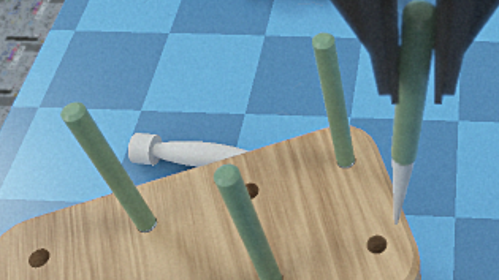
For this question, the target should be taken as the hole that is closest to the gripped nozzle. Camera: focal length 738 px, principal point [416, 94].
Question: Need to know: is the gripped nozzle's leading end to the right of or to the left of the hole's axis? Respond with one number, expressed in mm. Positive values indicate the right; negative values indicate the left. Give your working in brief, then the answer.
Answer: Lower end at [396, 223], hole at [376, 244]
Gap along the axis ≈ 8.2 mm
Pushed straight in, it lands at [397, 237]
Its miss has a component of 21.4 px to the right
Scale that way ≈ 3.53 px/mm
Offset = 21.4 / 3.53 = 6.1 mm
Answer: 6.1
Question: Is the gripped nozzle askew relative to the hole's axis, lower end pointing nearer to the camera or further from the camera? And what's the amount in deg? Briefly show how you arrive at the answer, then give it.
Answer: Lower end at [396, 223]
50 mm back along its center line: [404, 149]
If it were straight, that would be at [384, 115]
The difference has a component of 33.9 px nearer to the camera
At about 3.72 px/mm, that's 33.9 / 3.72 = 9.1 mm
Its upper end leans asin(9.1 / 50) = 10° that way, so its lower end points further from the camera
Answer: Further, 10°
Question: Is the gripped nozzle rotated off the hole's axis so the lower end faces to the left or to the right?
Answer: Left
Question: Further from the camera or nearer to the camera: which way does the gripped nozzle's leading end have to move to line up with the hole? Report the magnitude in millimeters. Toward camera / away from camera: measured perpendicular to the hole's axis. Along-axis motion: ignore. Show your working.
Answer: Lower end at [396, 223], hole at [376, 244]
Gap along the axis ≈ 8.2 mm
Pushed straight in, it lands at [397, 237]
Its miss has a component of 4.5 px further from the camera
Scale that way ≈ 3.19 px/mm
Offset = 4.5 / 3.19 = 1.4 mm
Answer: Nearer, 1.4 mm
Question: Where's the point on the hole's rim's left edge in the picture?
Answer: [366, 245]
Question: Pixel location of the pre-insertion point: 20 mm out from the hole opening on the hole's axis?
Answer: [371, 209]
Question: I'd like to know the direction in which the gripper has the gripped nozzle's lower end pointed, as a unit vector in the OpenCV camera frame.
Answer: [-0.06, 0.47, 0.88]
